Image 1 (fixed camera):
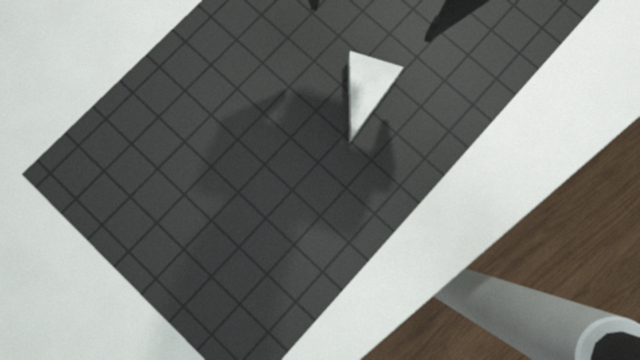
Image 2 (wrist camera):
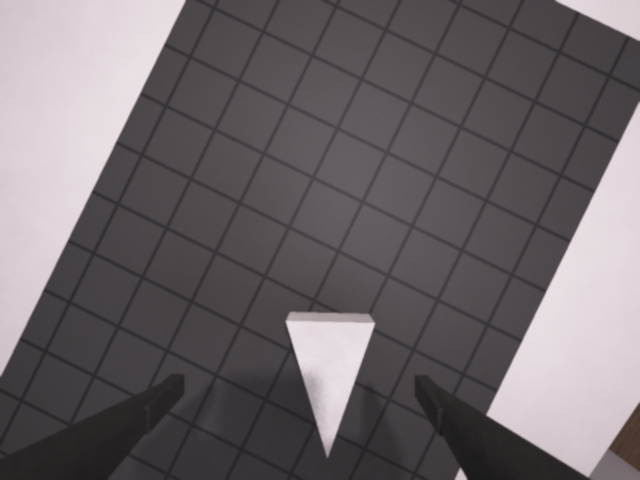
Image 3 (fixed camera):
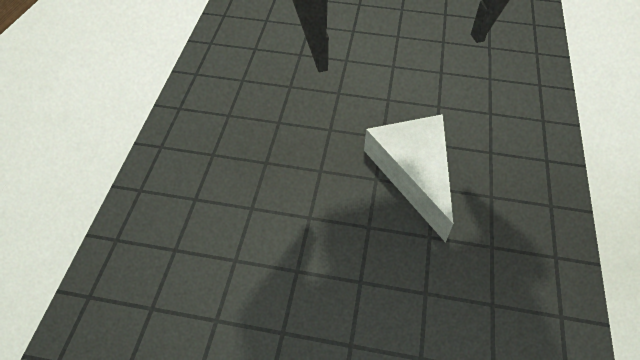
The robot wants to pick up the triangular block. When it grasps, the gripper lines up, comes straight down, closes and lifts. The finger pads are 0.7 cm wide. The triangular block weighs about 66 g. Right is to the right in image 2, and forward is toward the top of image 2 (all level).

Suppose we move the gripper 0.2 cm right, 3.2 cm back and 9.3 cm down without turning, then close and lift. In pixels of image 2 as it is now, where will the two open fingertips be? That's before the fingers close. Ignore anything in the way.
(246, 366) and (377, 366)

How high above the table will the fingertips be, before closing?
0.8 cm

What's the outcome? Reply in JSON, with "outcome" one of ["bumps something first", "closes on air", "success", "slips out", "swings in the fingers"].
{"outcome": "success"}
